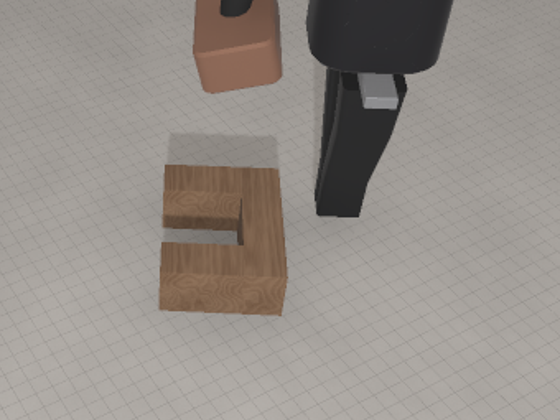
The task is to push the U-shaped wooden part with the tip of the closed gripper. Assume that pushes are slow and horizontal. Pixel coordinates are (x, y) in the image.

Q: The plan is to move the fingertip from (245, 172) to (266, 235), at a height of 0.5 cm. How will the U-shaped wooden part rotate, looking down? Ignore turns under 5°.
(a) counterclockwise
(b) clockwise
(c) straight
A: b

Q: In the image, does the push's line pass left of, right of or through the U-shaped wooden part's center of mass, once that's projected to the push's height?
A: Right of it

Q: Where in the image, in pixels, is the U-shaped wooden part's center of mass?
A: (230, 237)

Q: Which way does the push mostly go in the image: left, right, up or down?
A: down
